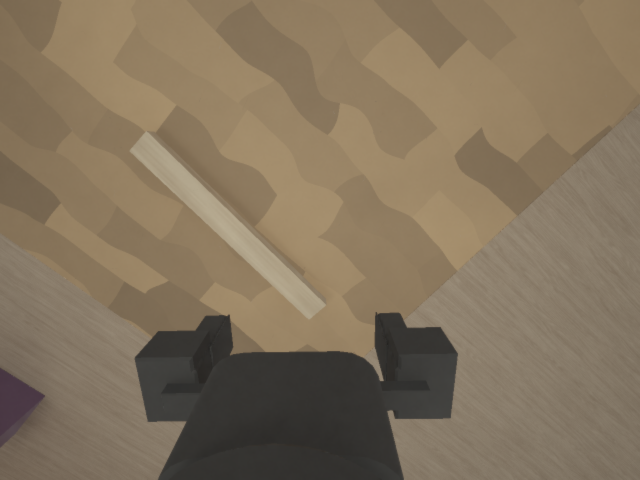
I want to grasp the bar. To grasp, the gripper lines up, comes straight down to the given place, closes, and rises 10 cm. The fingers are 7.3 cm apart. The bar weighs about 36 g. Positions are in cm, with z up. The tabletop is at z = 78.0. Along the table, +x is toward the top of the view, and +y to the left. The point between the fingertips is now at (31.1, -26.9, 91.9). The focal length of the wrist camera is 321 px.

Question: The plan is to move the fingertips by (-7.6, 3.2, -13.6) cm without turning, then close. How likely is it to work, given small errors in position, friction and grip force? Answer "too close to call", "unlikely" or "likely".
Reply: unlikely

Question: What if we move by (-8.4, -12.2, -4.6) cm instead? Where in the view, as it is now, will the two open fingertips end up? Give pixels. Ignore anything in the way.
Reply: (428, 399) and (530, 398)

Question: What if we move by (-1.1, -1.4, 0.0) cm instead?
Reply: (260, 348) and (401, 347)

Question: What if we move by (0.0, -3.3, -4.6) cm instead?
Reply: (302, 291) and (414, 290)

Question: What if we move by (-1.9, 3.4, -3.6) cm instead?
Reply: (195, 326) and (310, 324)

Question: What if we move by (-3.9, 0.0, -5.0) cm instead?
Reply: (255, 341) and (360, 339)

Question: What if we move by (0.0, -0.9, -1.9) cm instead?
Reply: (257, 312) and (386, 310)

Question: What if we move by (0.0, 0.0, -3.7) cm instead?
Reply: (247, 298) and (365, 296)

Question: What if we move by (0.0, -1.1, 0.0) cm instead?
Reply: (253, 331) and (397, 329)
